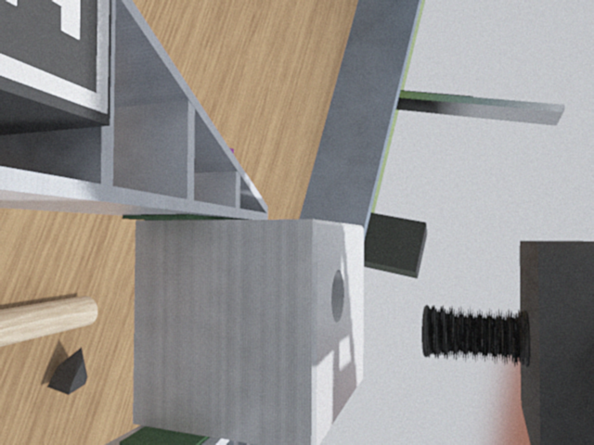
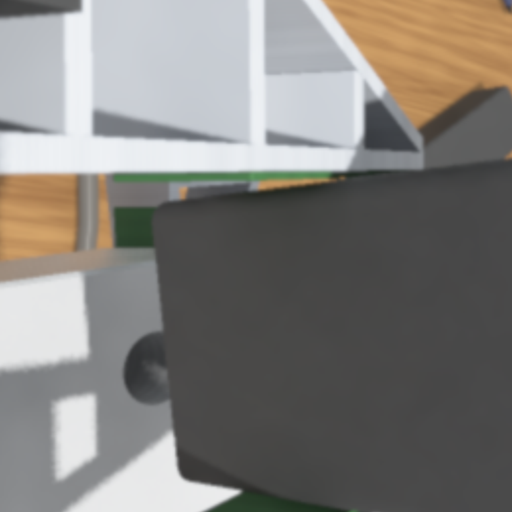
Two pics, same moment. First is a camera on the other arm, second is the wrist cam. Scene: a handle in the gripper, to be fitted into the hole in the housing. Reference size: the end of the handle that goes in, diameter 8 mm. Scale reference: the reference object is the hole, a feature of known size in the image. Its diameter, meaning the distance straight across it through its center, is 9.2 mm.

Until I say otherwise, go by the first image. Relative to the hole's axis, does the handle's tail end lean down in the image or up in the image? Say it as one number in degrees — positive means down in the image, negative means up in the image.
0

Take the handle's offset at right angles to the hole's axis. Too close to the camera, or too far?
Too close.

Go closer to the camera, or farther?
Farther.

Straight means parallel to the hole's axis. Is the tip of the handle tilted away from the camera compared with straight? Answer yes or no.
yes
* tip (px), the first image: (424,330)
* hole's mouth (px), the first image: (338,295)
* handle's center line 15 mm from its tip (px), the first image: (538,339)
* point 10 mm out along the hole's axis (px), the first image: (396,298)
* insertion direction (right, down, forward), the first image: [-0.95, 0.00, 0.33]
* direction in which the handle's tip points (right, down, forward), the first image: [-0.93, 0.01, 0.38]
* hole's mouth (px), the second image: (156,367)
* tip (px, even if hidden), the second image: (199,319)
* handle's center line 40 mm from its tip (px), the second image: (469,320)
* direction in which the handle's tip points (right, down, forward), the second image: [-0.78, 0.10, 0.61]
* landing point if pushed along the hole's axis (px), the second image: (126,312)
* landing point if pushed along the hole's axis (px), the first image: (326,323)
